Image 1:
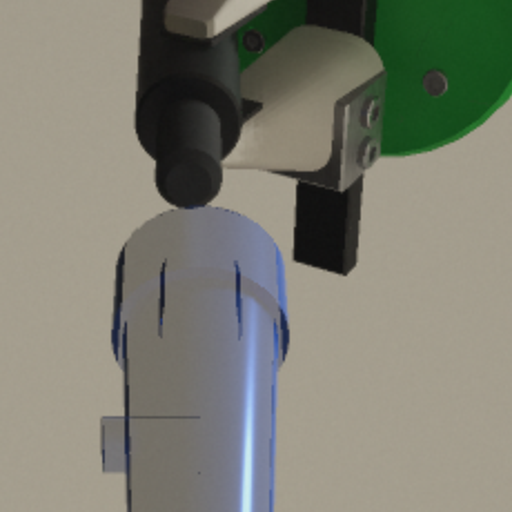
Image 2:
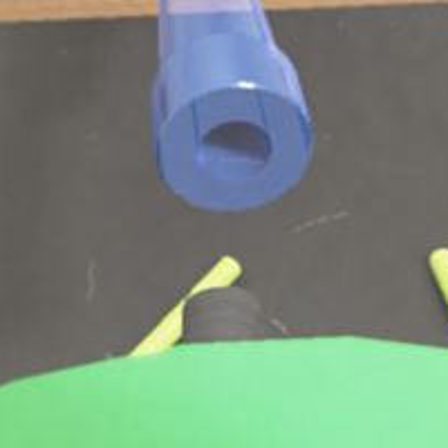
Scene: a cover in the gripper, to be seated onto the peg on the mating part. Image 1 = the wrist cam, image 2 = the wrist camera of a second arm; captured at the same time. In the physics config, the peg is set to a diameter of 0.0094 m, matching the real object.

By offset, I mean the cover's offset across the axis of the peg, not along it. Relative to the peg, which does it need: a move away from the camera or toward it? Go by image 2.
away
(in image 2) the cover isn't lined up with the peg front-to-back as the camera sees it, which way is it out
forward, toward the camera
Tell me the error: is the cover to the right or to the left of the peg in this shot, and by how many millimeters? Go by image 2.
To the right, 2.2 millimeters
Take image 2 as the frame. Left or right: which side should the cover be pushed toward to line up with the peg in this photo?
left
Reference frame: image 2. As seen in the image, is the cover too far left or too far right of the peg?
Too far right
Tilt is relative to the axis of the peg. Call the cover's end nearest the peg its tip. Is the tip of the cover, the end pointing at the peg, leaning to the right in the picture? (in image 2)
Yes
